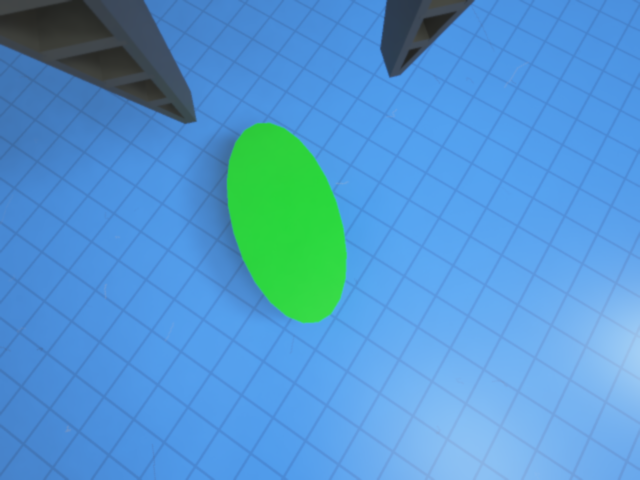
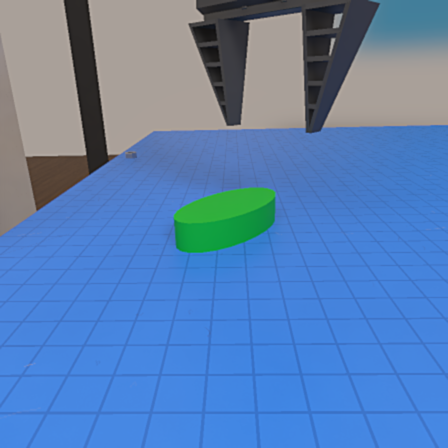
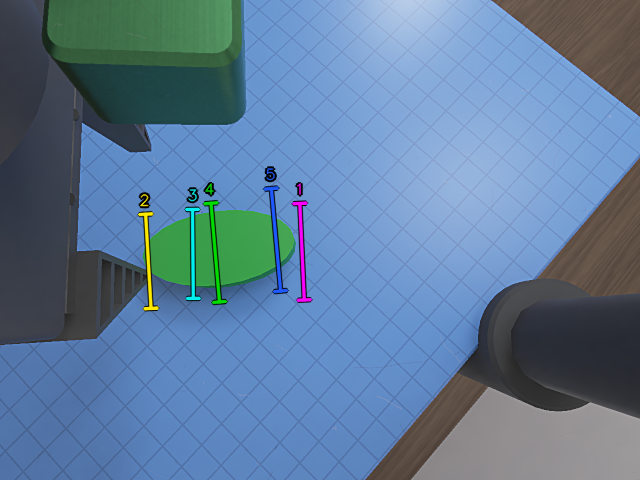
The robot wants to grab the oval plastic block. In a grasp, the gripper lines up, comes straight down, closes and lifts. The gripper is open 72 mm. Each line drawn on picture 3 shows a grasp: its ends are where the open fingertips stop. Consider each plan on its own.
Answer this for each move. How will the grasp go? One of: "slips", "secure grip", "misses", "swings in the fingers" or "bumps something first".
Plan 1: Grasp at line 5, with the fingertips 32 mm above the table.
misses
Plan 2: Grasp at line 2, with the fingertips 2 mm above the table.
slips
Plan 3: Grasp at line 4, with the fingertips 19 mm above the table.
secure grip
